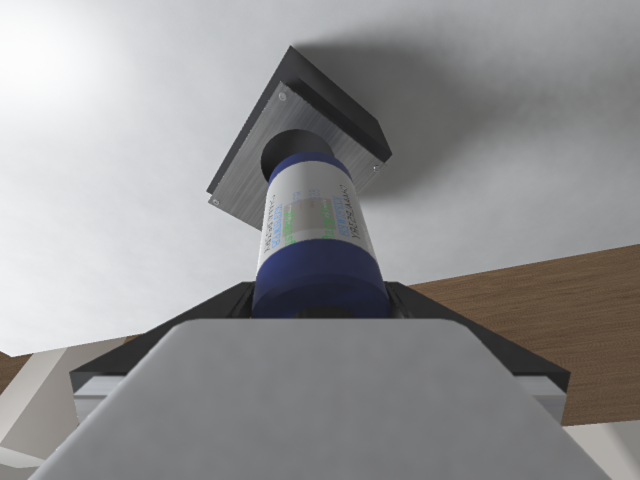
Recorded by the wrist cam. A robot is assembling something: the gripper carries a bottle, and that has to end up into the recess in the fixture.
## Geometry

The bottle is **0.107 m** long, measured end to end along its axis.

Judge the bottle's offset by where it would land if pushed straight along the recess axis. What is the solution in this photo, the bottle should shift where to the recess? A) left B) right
A
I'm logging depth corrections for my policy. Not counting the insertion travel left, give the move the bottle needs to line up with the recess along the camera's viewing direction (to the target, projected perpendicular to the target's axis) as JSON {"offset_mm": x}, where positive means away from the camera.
{"offset_mm": 6}
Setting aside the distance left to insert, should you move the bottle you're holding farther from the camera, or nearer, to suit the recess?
Farther
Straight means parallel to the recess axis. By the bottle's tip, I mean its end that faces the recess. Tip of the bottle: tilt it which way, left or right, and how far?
4° to the right
